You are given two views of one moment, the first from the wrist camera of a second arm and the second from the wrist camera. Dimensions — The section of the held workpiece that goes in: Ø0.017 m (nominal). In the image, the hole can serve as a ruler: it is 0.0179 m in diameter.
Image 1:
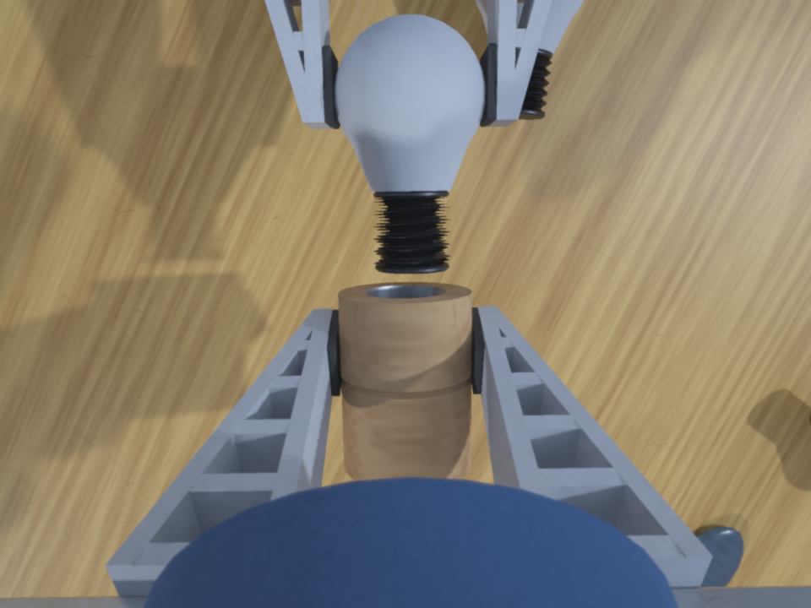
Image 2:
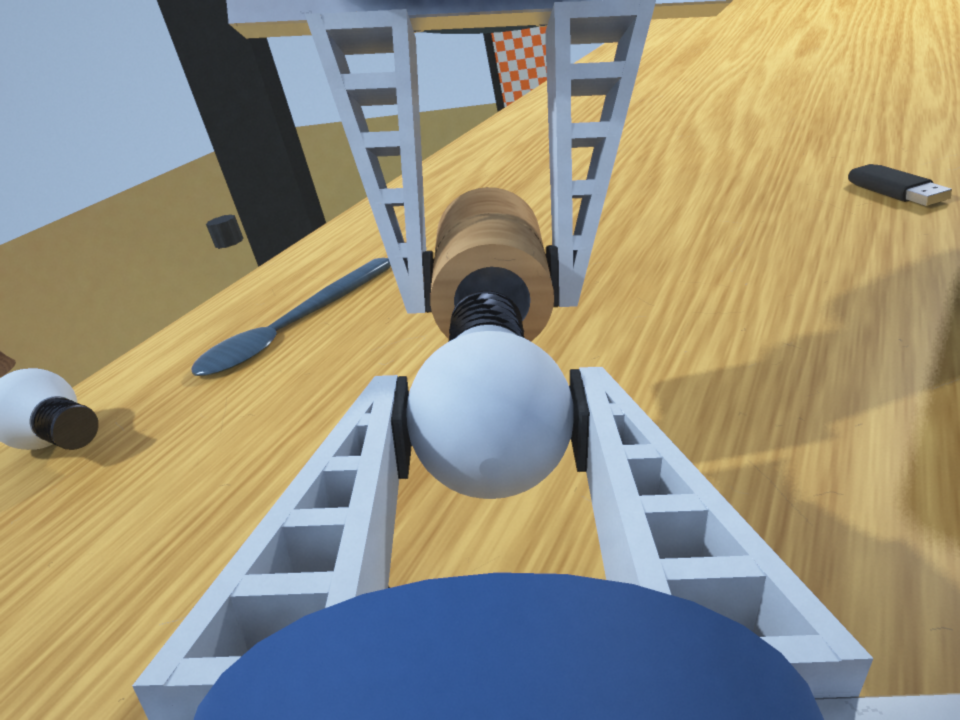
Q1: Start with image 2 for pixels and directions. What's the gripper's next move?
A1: Shift the held workpiece 1.7 mm to the right and 2.8 mm toward the viewer. Then slide it straight in.
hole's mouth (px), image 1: [404, 291]
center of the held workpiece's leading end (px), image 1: [412, 269]
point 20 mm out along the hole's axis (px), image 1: [403, 198]
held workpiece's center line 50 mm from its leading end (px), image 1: [408, 27]
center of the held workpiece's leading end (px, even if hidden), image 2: [485, 321]
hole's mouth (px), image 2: [492, 301]
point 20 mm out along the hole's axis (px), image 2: [494, 345]
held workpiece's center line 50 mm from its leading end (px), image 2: [492, 460]
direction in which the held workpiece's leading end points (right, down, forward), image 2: [-0.01, -0.53, 0.85]
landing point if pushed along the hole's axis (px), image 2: [485, 312]
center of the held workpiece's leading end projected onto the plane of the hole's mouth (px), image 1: [412, 289]
